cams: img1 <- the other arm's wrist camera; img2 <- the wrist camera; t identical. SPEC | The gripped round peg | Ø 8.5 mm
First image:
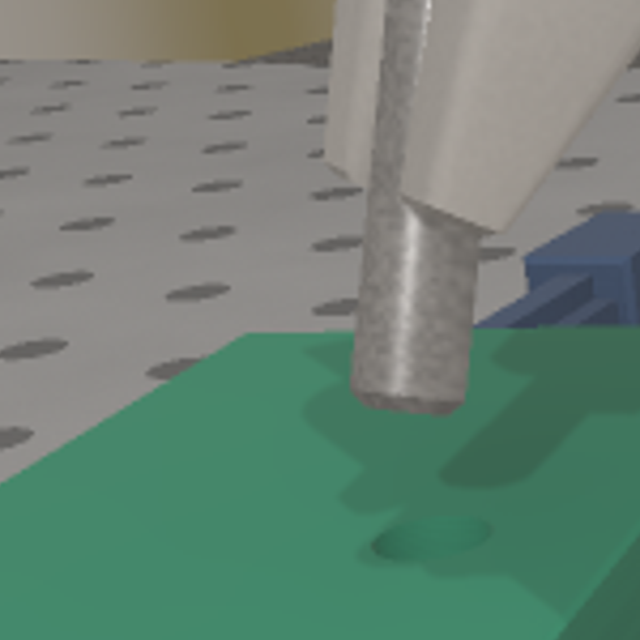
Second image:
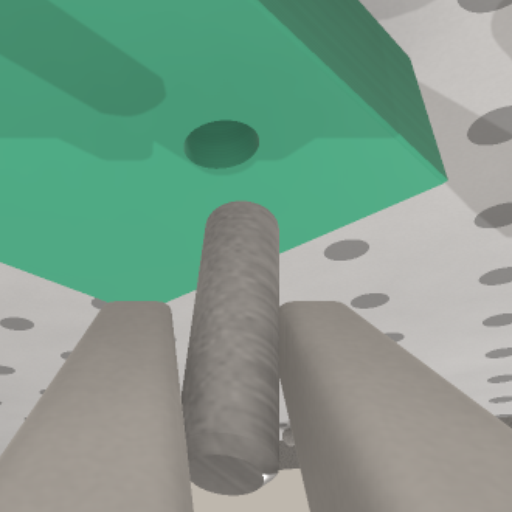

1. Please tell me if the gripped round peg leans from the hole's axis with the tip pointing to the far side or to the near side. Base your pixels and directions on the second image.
far side
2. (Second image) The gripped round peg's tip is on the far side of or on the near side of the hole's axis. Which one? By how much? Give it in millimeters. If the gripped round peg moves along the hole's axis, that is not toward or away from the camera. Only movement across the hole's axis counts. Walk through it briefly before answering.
The second image: tip at [242, 223], hole at [221, 145]
The first image: tip at [406, 411], hole at [432, 537]
Let g be the gap along the axis, d the offset away from the second image's camera, and s the offset to the right in the second image
s ≈ 1.7 mm
In the second image it looks 9.4 mm out along the axis: 0.78 g + 0.63 d - 0.01 s = 9.4
In the first image it looks 9.7 mm out along the axis: 0.94 g - 0.16 d - 0.3 s = 9.7
Solving: g = 11.1 mm, d = 1.2 mm
So: 1.2 mm to the far side
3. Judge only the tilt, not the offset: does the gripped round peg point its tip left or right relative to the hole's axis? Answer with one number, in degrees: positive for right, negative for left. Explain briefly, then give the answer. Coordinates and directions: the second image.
Tip at [242, 223]
30 mm back along its center line: [226, 451]
If it were straight, that would be at [269, 494]
The difference has a component of 37.4 px left
At about 11.5 px/mm, that's 37.4 / 11.5 = 3.3 mm
Its back end leans asin(3.3 / 30) = 6° that way, so its tip points right
So: 6
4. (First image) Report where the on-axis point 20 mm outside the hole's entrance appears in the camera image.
[390, 288]
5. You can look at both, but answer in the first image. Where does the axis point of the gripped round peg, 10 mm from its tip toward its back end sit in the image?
[418, 278]
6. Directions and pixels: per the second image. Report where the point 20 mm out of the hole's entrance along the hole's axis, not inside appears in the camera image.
[233, 288]
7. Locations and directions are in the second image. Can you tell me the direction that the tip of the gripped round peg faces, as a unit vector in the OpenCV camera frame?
[0.17, -0.65, 0.74]
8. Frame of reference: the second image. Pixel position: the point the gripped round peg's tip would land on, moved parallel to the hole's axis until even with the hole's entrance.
[234, 150]
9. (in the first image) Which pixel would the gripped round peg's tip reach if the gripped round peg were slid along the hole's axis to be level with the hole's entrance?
[428, 547]
